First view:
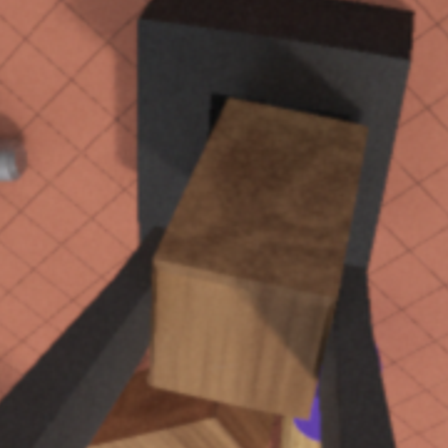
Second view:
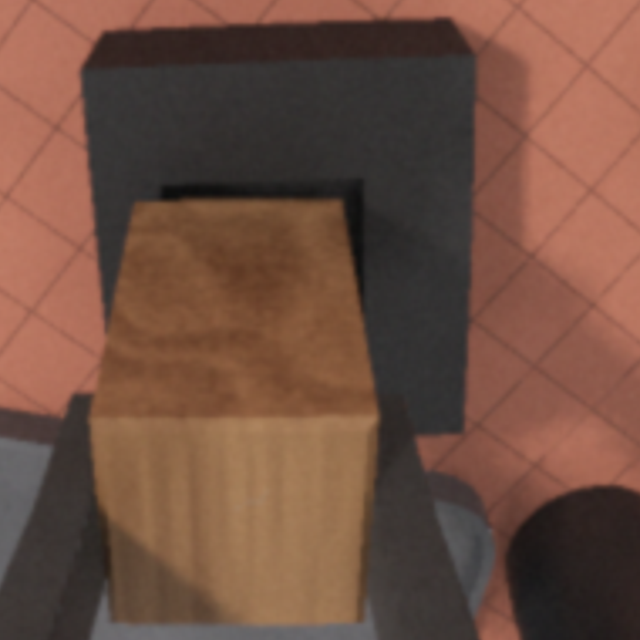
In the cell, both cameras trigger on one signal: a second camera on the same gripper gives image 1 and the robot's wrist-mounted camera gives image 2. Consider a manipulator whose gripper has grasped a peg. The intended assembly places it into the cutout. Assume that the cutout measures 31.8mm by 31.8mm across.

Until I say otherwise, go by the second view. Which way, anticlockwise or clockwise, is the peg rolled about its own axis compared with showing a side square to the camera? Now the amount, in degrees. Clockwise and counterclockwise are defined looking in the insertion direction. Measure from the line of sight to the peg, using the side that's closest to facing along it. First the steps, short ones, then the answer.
Across its tip, its midline runs from (147, 288) to (330, 287)
Square to the camera, that would run from (147, 286) to (330, 289)
So it's rolled about 1° anticlockwise
=> 1° anticlockwise

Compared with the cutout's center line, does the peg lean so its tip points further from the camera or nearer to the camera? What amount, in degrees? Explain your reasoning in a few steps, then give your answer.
If it were straight, the peg would be seen about 26° from end-on
It's seen about 28° from end-on
Its back end leans 28 - 26 = 2° further from the camera, so its tip points nearer to the camera
=> 2° nearer

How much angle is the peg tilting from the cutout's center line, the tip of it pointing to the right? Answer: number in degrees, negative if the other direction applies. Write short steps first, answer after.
Tip at (239, 288)
50 mm back along its center line: (236, 480)
If it were straight, that would be at (227, 467)
The difference has a component of 9.5 px to the right
At about 8.23 px/mm, that's 9.5 / 8.23 = 1.2 mm
Its back end leans asin(1.2 / 50) = 1° that way, so its tip points to the left
=> -1
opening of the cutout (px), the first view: (273, 161)
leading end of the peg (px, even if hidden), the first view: (289, 168)
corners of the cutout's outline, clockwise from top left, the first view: (210, 92), (350, 115), (332, 225), (204, 203)
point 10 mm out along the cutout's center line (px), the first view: (266, 186)
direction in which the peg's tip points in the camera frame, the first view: [0.12, -0.61, 0.78]
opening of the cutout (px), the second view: (264, 274)
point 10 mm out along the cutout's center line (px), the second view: (264, 302)
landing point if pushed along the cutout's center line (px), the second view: (239, 280)
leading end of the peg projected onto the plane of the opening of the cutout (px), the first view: (291, 161)

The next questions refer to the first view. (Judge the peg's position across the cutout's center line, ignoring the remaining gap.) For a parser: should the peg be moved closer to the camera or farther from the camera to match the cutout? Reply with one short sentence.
It should be moved farther from the camera.

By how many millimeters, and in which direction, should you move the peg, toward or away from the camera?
1.4 mm away from the camera
